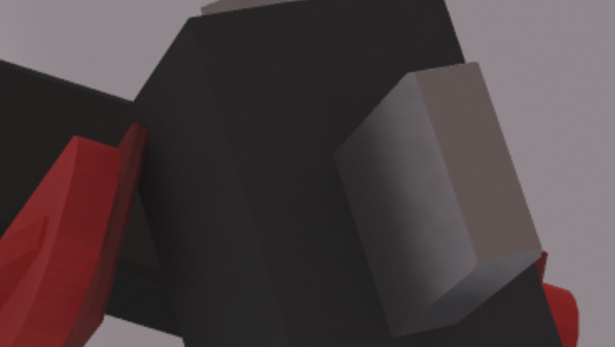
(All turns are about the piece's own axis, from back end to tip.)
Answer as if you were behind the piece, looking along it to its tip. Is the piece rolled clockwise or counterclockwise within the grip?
clockwise
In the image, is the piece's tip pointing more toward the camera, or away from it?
toward
